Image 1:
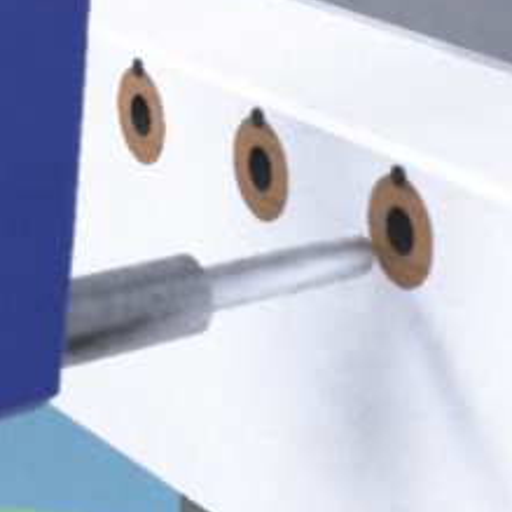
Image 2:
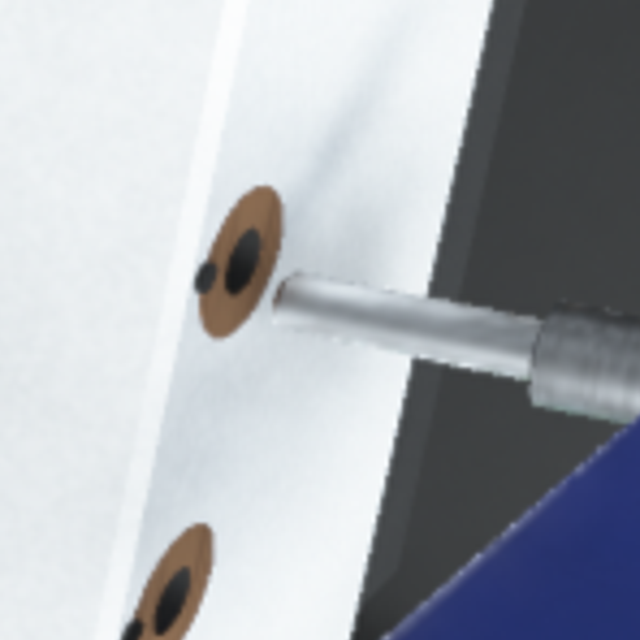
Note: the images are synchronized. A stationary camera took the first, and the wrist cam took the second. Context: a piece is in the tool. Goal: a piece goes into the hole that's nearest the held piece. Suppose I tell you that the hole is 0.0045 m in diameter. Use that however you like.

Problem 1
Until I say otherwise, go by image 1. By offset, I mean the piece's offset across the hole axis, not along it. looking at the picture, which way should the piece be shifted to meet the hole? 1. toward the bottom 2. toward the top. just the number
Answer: 2
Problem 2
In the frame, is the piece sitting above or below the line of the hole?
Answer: Below
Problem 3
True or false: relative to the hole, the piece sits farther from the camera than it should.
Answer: True
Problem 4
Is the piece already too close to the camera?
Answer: No
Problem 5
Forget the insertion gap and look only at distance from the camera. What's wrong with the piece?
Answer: Too far from the camera.
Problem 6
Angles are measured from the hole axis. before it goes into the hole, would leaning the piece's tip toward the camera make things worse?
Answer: no
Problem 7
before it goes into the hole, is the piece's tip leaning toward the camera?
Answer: no
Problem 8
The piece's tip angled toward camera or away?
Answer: away
